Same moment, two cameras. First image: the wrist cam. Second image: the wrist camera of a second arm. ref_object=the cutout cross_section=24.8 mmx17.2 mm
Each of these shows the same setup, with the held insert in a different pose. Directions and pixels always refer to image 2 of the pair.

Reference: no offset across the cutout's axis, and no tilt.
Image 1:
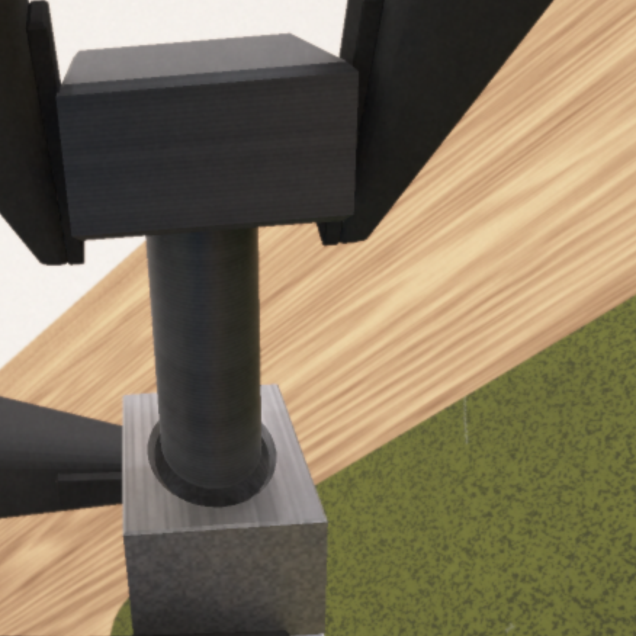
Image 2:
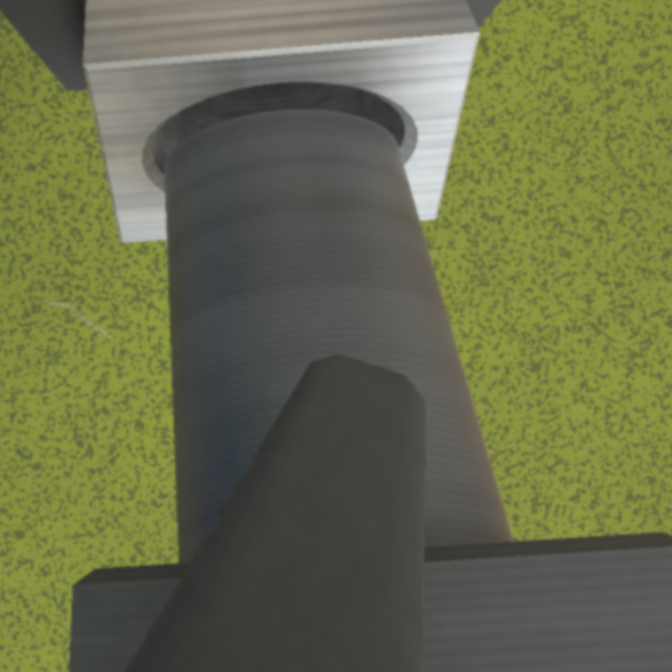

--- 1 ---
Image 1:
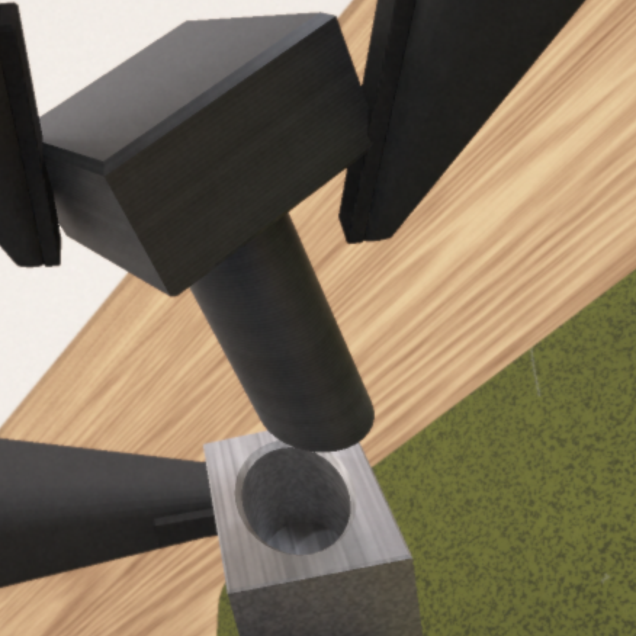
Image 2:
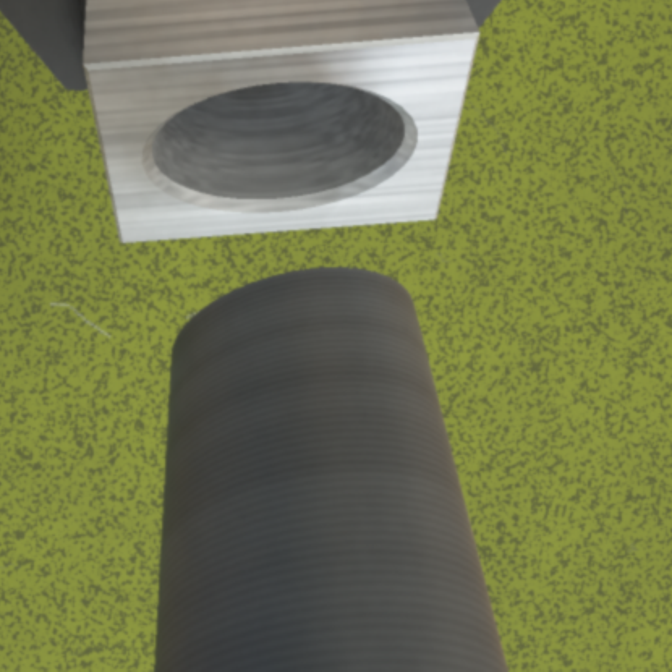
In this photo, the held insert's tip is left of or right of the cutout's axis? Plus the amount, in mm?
left, 1.6 mm
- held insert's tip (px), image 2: (289, 336)

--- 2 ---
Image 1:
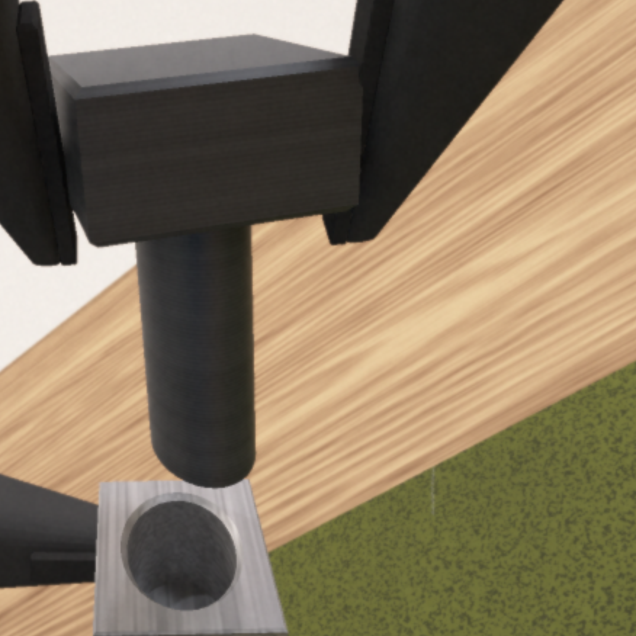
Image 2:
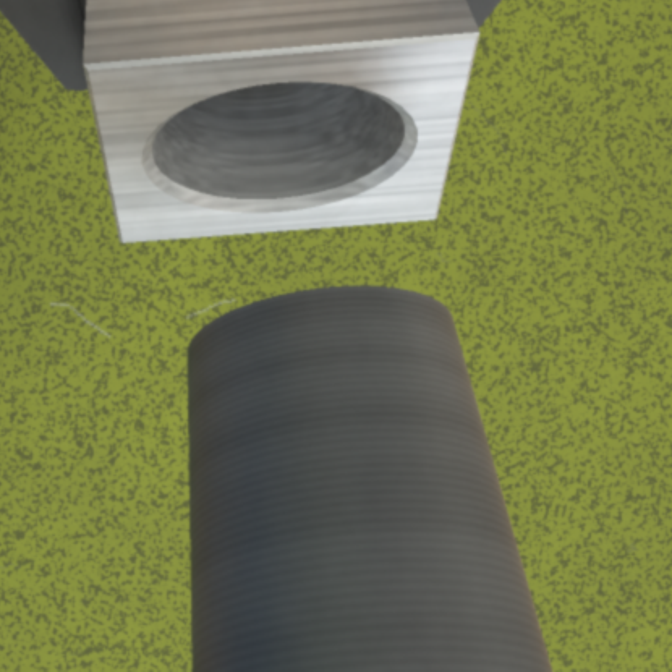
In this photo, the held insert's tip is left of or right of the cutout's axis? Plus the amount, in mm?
right, 0.6 mm
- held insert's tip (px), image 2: (317, 340)
